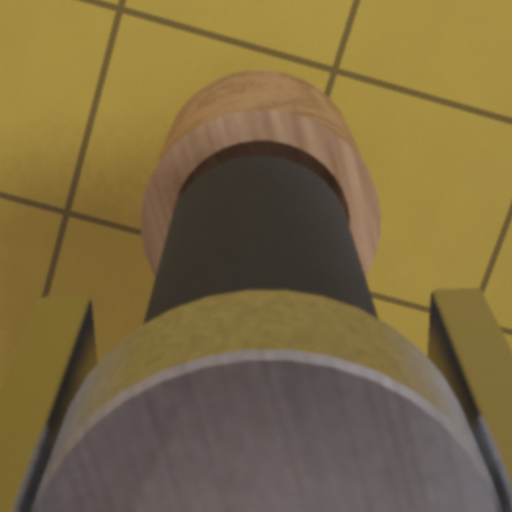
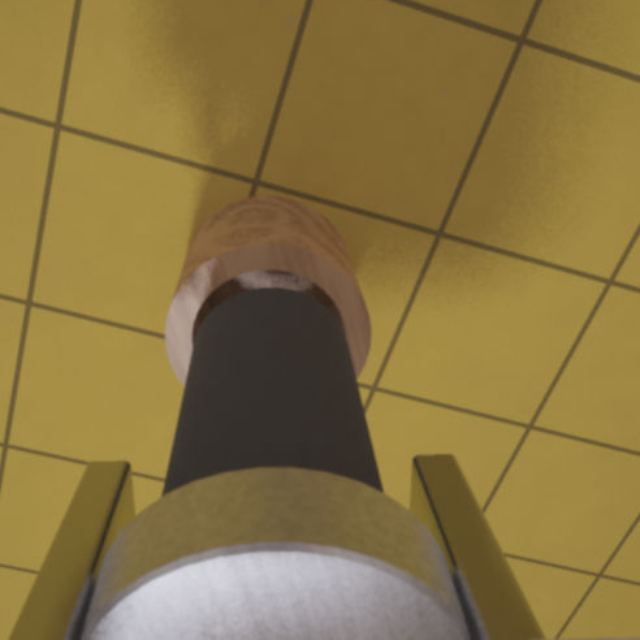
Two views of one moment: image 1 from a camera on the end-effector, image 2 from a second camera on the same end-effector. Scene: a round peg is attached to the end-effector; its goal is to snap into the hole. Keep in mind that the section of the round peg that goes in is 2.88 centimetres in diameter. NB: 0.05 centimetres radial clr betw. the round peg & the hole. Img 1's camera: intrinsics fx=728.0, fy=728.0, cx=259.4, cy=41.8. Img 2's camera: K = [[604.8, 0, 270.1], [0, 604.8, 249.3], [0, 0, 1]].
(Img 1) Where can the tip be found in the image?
(259, 242)
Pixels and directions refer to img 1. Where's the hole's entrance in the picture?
(261, 226)
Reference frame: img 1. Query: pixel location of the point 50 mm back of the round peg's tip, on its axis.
(264, 488)
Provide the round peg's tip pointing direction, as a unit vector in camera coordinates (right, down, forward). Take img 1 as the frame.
[-0.01, -0.17, 0.99]
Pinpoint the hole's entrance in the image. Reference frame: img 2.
(268, 339)
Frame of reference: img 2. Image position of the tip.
(270, 357)
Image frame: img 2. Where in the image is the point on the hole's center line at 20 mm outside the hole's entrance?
(269, 402)
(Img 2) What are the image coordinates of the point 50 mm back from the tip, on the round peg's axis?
(274, 610)
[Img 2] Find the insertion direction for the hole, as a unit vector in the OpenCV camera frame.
[-0.01, -0.37, 0.93]
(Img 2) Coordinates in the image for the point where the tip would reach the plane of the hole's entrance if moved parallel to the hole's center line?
(270, 340)
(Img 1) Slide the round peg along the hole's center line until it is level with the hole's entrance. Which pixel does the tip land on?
(258, 225)
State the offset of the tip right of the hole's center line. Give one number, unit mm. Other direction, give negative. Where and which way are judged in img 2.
0.4
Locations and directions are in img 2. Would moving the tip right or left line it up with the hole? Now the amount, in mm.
Left, 0.4 mm
